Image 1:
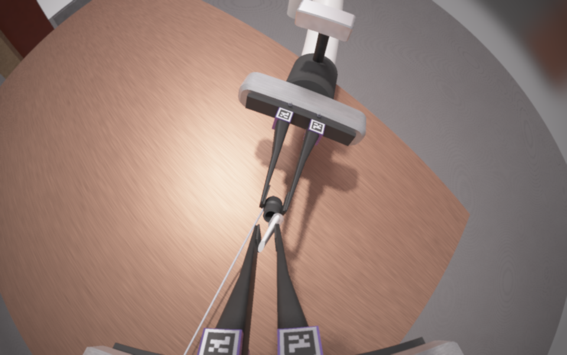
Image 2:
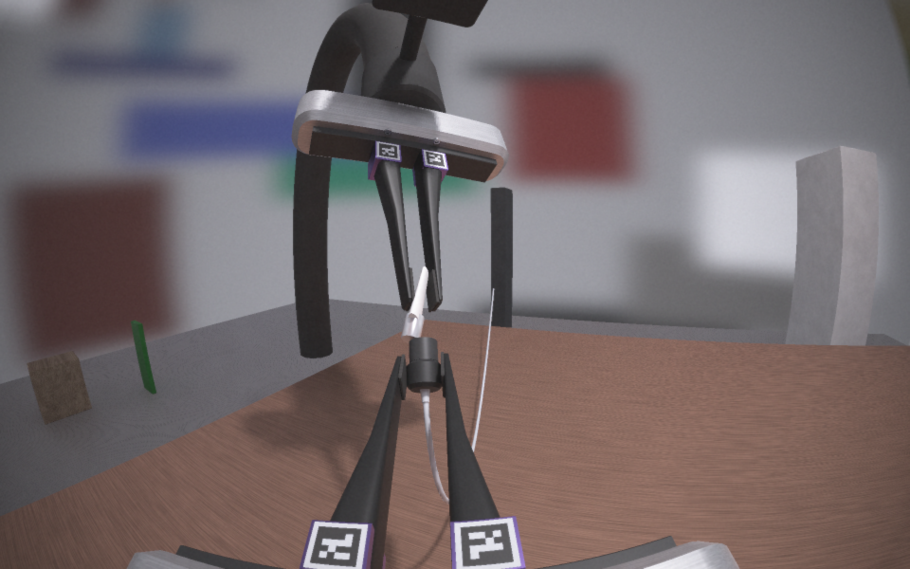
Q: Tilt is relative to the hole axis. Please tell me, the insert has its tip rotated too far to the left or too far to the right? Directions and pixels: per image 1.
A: Too far to the right.
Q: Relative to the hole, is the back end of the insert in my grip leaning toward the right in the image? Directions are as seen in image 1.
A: No
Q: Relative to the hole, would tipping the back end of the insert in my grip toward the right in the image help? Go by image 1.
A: Yes
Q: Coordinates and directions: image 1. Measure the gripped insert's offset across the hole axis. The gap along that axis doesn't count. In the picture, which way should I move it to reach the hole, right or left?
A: left
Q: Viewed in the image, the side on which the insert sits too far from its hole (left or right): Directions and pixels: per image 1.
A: Right
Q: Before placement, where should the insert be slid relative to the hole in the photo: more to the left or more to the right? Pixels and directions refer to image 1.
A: It should be slid more to the left.
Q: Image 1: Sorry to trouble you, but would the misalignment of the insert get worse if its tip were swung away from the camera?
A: No
